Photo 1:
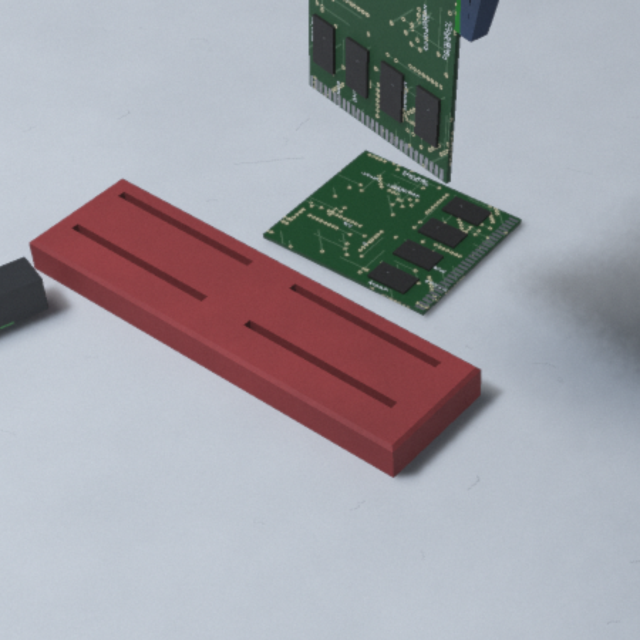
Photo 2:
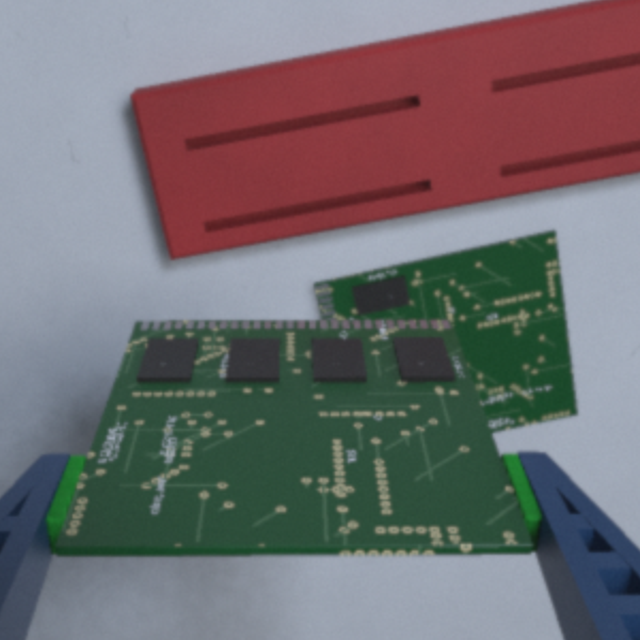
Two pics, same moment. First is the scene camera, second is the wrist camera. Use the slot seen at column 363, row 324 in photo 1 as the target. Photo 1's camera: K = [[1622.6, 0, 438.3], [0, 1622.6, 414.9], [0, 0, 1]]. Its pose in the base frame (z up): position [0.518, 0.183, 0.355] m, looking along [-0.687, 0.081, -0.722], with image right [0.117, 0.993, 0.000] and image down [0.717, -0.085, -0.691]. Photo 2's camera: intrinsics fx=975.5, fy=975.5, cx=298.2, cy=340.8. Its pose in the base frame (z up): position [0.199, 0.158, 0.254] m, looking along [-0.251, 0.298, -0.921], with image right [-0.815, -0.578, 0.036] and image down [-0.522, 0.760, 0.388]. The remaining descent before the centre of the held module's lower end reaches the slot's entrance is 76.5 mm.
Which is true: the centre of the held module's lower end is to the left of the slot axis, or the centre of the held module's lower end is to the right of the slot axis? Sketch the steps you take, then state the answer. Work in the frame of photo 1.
Leading end at (377, 132), slot at (363, 324)
Gap along the axis ≈ 76.5 mm
Pushed straight in, it lands at (384, 336)
Its miss has a component of 20.7 px right
Scale that way ≈ 3.25 px/mm
Offset = 20.7 / 3.25 = 6.4 mm
Answer: right
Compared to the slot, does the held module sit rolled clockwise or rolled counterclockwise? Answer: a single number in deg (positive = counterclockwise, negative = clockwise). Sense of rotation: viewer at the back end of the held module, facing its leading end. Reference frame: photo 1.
-10
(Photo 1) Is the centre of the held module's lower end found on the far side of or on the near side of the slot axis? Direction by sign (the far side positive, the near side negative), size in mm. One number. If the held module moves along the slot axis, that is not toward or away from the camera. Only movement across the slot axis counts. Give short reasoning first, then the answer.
Photo 1: leading end at (377, 132), slot at (363, 324)
Photo 2: leading end at (293, 323), slot at (317, 206)
Let g be the gap along the axis, d the offset away from photo 1's camera, and s the offset to the right in photo 1
s ≈ 6.4 mm
In photo 1 it looks 52.1 mm out along the axis: 0.73 g + 0.68 d - 0.01 s = 52.1
In photo 2 it looks -8.5 mm across the axis (right is positive): 0.64 d - 0.77 s = -8.5
Solving: g = 76.7 mm, d = -5.6 mm
Answer: -5.6
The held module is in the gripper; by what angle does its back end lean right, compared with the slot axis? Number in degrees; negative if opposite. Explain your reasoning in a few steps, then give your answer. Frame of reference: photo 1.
Leading end at (377, 132)
30 mm back along its center line: (380, 37)
If it were straight, that would be at (374, 37)
The difference has a component of 5.7 px right
At about 3.86 px/mm, that's 5.7 / 3.86 = 1.5 mm
Its back end leans asin(1.5 / 30) = 3° that way, so its leading end points left
Answer: 3
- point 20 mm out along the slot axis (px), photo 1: (361, 275)
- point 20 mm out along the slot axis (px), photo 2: (321, 228)
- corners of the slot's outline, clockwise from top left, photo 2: (203, 221), (430, 179), (431, 190), (205, 232)
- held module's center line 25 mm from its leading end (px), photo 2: (293, 387)
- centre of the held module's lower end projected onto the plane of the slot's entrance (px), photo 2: (284, 211)
